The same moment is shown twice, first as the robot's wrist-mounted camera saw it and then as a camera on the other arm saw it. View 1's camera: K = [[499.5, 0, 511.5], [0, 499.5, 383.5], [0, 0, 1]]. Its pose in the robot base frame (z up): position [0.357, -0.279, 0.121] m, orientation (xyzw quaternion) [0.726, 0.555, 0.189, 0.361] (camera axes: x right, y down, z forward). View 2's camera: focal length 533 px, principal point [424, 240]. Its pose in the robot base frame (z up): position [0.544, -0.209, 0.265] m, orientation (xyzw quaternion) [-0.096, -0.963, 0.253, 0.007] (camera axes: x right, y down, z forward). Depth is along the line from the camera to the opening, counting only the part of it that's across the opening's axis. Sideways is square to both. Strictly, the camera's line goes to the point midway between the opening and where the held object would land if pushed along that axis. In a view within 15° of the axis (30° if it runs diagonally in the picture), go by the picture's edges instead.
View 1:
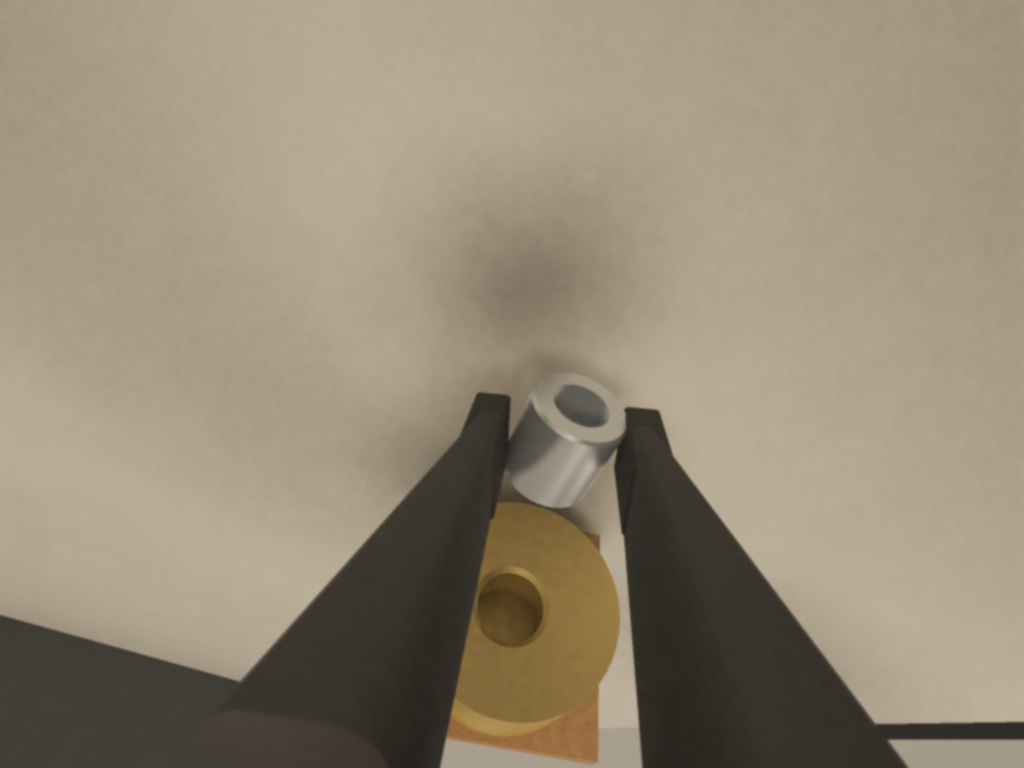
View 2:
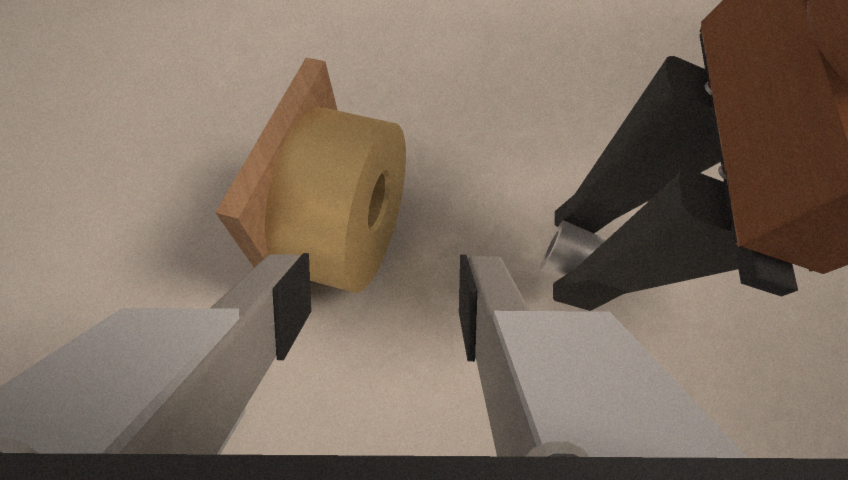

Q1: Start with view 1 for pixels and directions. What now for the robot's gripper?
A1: Tilt the held spacer's rear end 4 degrees left and 10 degrees to the near side, pivoting on its leading end. Shift the held spacer 8.2 mm right and 8.3 mm to the near side. Then slide it straight in.
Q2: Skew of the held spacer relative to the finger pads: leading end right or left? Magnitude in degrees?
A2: left, 16 degrees
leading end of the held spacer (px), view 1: [546, 468]
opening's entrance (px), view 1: [511, 604]
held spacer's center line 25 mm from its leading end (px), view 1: [581, 406]
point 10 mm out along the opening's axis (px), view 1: [515, 596]
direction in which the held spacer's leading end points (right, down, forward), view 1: [-0.30, 0.72, 0.62]
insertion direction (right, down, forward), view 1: [-0.17, 0.65, 0.74]
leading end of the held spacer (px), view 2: [551, 245]
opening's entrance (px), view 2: [379, 201]
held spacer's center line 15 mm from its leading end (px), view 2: [581, 258]
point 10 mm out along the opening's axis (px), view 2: [399, 206]
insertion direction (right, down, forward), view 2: [-0.95, -0.24, 0.17]
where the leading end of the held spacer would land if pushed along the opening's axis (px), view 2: [385, 204]
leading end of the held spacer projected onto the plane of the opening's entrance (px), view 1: [501, 575]
